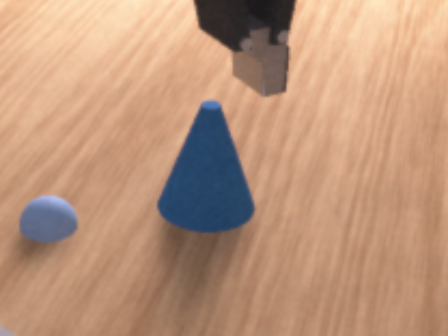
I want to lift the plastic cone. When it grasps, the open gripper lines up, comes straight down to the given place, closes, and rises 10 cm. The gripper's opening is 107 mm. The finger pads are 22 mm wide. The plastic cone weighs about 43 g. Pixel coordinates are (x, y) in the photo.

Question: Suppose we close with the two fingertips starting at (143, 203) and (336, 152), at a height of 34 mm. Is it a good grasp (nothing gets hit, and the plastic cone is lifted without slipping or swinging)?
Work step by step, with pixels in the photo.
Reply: Way in: clear.
Between the pads: nothing. They close 8 mm to the side of it.
Answer: No
